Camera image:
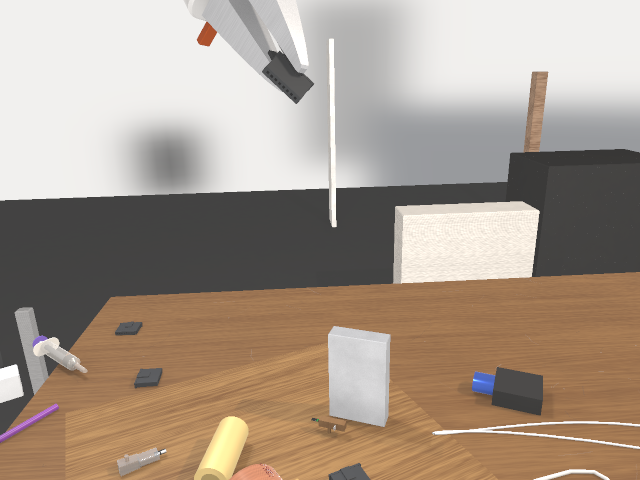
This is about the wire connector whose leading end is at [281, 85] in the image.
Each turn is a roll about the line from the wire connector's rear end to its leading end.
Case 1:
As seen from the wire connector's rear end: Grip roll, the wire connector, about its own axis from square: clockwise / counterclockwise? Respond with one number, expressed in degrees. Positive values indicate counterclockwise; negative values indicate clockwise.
+3
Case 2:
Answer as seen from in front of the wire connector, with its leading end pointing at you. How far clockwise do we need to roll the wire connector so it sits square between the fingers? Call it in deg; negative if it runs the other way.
-3
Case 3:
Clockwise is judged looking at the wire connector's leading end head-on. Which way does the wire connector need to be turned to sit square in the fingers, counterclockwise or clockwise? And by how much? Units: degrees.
counterclockwise, 3 degrees
